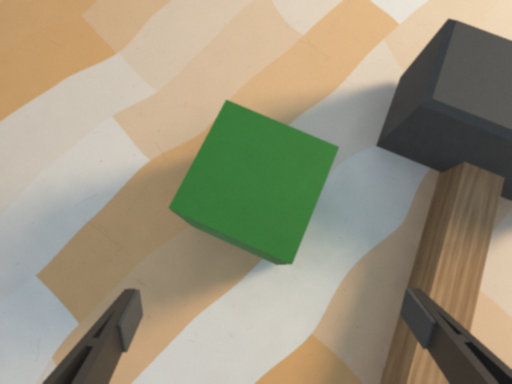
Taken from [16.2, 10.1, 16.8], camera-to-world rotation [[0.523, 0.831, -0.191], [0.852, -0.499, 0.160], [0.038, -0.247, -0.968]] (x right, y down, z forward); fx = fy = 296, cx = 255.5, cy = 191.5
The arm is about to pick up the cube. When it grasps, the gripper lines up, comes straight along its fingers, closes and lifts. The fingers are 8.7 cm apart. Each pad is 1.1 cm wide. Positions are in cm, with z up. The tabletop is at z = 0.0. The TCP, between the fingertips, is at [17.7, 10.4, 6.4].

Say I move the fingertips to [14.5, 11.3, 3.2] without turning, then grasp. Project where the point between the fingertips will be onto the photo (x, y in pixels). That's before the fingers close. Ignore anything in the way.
[247, 220]

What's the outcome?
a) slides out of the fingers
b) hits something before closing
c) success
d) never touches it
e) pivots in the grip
c

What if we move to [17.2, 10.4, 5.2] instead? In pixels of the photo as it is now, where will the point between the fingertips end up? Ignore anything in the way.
[263, 285]

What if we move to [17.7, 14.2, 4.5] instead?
[347, 245]
